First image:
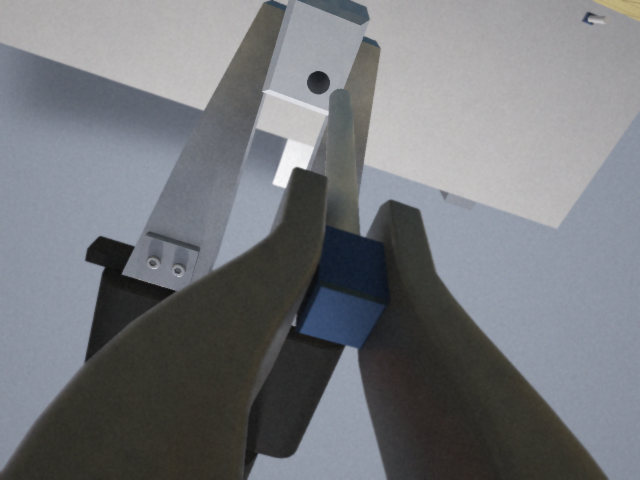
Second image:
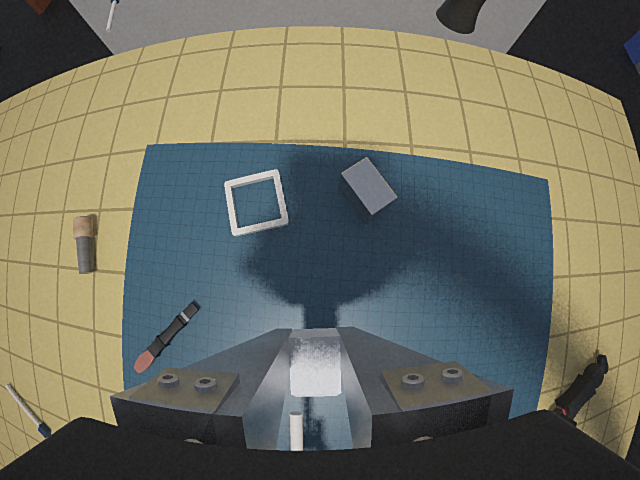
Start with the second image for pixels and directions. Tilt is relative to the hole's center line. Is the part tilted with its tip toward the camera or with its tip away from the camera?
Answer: It's tilted 2.2° with its tip away from the camera.
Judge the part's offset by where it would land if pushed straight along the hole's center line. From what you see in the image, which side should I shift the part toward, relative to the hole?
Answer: The right
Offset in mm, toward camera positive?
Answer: -1 mm
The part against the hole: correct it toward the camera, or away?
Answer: toward the camera
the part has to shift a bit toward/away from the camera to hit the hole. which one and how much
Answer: toward, 1 mm
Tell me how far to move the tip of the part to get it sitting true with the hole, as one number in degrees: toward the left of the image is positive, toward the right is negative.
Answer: 1.8°
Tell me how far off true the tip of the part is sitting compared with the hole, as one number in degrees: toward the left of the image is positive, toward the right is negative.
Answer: -1.8°
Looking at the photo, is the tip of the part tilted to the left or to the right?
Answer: To the right.
